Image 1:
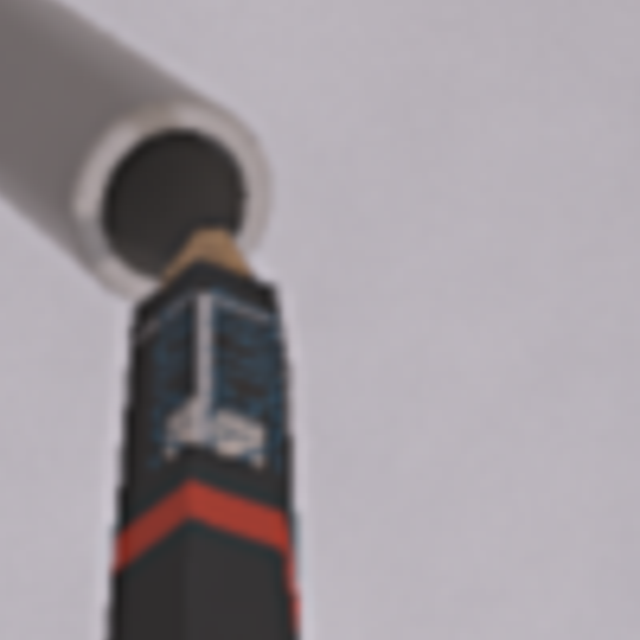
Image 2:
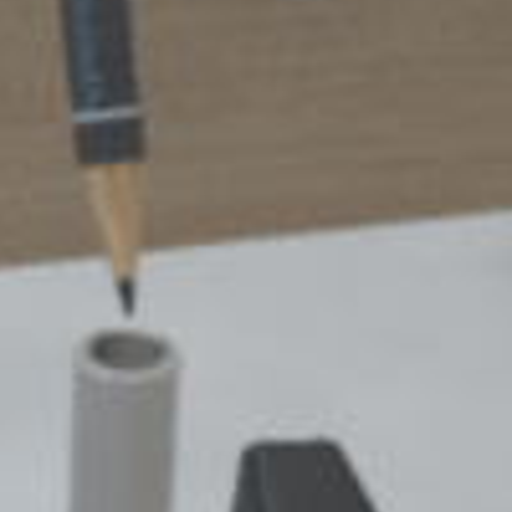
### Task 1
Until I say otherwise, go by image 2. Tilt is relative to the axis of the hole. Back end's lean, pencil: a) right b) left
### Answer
b

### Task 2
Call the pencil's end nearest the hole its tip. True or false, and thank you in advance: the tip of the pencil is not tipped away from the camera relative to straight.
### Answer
True

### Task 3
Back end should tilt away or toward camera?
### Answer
toward

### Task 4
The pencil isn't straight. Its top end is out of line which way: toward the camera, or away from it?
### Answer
away
